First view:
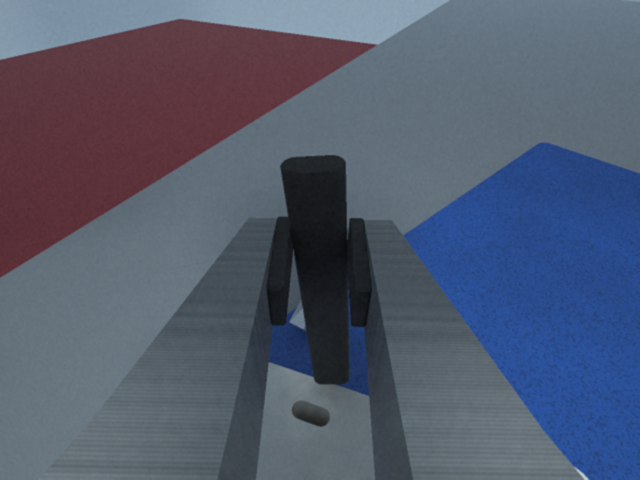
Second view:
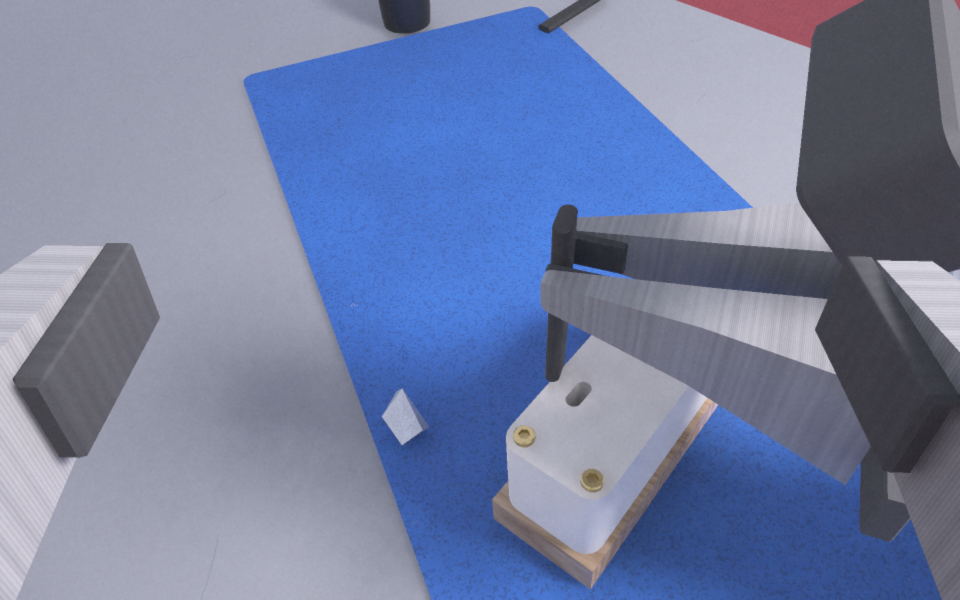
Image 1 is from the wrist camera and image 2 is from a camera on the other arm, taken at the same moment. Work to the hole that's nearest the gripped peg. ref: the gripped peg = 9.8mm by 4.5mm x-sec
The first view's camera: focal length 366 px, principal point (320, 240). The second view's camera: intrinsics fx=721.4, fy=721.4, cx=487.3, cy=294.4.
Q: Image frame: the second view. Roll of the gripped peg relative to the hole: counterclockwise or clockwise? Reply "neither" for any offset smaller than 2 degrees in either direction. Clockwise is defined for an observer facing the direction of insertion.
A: Counterclockwise
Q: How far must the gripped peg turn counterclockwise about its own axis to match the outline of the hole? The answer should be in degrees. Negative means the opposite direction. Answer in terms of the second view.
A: -19
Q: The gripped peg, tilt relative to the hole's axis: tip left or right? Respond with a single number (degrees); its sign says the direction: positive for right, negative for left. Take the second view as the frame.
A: -1
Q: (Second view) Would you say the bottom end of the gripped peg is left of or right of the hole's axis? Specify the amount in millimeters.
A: Left, 7.5 mm
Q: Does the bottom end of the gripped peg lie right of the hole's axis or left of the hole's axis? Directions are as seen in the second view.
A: Left
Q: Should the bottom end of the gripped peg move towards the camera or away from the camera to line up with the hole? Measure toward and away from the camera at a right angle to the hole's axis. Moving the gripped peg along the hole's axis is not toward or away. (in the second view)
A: Towards
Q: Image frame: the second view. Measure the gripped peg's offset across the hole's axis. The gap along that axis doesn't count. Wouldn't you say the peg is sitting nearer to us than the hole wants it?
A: No
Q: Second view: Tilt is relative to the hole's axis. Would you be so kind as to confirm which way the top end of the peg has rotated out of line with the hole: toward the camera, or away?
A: Toward
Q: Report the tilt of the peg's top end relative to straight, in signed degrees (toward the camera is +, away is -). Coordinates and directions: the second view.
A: +5°
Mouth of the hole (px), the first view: (310, 413)
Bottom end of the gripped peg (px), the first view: (331, 376)
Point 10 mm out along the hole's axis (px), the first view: (310, 394)
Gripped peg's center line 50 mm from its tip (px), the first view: (319, 241)
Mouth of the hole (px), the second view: (578, 394)
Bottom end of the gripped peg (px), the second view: (554, 369)
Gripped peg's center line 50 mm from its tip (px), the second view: (562, 262)
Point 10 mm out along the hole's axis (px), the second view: (580, 373)
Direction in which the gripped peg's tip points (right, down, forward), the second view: [0.04, 0.61, 0.79]
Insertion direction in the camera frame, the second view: [0.05, 0.68, 0.73]
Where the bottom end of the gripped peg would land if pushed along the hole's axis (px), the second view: (554, 372)
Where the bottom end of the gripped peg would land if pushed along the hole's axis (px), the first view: (331, 380)
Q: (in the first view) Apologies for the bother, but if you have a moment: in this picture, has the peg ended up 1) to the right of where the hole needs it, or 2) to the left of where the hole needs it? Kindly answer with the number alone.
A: 1
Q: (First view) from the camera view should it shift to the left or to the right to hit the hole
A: to the left
